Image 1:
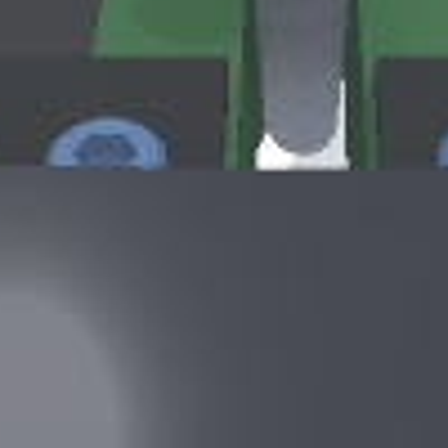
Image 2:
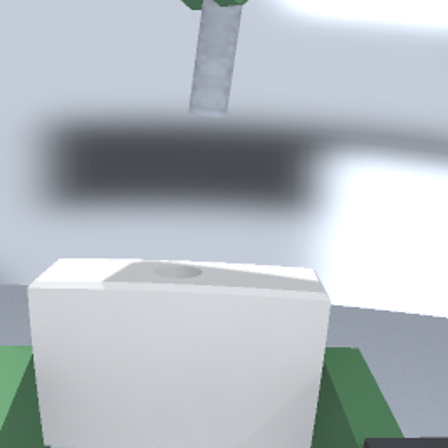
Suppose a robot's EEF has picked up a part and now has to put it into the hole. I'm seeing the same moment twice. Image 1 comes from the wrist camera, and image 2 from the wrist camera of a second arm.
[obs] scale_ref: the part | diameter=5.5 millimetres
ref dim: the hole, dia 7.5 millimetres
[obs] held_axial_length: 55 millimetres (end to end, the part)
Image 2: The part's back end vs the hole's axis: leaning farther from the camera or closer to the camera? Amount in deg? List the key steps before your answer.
If it were straight, the part would be seen about 91° from end-on
It's seen about 85° from end-on
Its back end leans 91 - 85 = 6° closer to the camera, so its tip points farther from the camera
Answer: closer, 6 deg
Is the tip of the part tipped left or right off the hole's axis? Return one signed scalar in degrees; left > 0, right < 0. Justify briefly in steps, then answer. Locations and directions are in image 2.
Tip at [207, 114]
10 mm back along its center line: [216, 48]
If it were straight, that would be at [209, 48]
The difference has a component of 6.6 px right
At about 7.09 px/mm, that's 6.6 / 7.09 = 0.9 mm
Its back end leans asin(0.9 / 10) = 5° that way, so its tip points left
Answer: 5
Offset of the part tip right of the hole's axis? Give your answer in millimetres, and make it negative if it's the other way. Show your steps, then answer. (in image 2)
Tip at [207, 114], hole at [178, 271]
Gap along the axis ≈ 24.3 mm
Pushed straight in, it lands at [202, 272]
Its miss has a component of 23.8 px right
Scale that way ≈ 6.48 px/mm
Offset = 23.8 / 6.48 = 3.7 mm
Answer: 3.7
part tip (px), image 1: [301, 120]
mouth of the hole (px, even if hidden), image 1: [322, 210]
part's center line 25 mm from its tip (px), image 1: [301, 14]
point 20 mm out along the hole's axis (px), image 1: [292, 174]
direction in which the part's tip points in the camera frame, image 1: [-0.04, 0.36, 0.93]
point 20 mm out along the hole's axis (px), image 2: [181, 142]
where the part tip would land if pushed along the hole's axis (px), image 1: [336, 173]
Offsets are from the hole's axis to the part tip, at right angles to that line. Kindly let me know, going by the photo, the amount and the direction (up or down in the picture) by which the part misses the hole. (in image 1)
Up, 3.4 mm
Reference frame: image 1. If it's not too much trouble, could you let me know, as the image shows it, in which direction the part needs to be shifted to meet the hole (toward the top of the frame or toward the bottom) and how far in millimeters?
Toward the bottom of the frame, 3.4 mm
